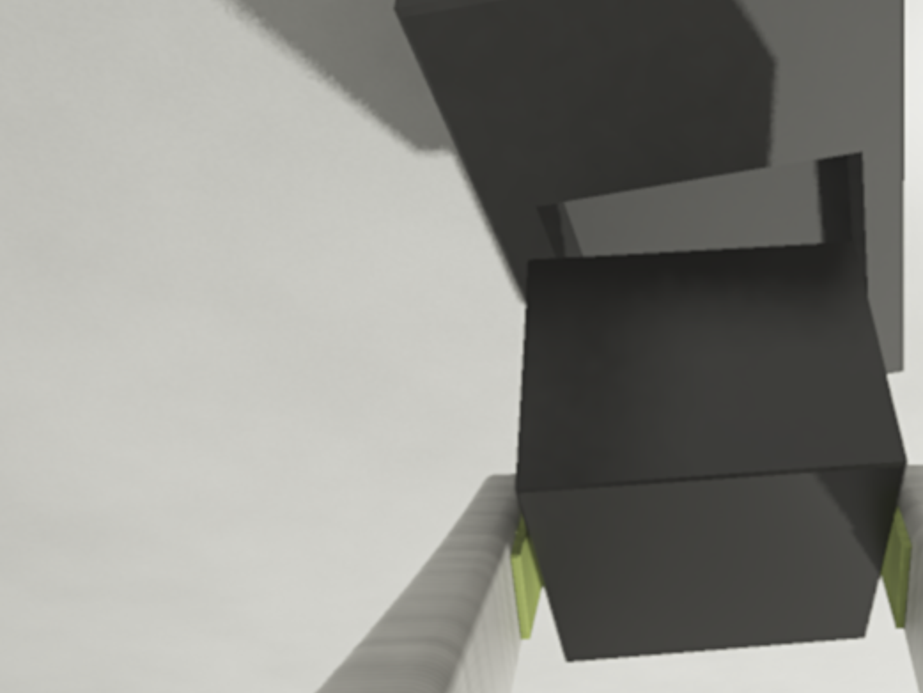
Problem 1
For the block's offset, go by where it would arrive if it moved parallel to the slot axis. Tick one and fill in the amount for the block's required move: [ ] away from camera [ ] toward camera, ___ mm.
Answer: Away from camera, 7 mm

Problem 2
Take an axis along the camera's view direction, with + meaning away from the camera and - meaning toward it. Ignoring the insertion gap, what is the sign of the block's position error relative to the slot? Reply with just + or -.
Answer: -

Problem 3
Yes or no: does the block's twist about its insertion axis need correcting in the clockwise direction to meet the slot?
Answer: No

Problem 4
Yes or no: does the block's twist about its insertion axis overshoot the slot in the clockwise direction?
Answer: Yes

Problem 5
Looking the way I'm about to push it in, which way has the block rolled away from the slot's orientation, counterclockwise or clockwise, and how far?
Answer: Clockwise, 8.2°.

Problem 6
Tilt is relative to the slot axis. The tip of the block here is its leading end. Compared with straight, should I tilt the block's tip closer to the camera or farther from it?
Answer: Closer to the camera.

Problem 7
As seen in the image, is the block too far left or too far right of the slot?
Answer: Too far left

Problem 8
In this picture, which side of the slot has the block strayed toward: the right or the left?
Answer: It has strayed toward the left.

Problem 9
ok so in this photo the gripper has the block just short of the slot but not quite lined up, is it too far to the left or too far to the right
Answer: too far to the left
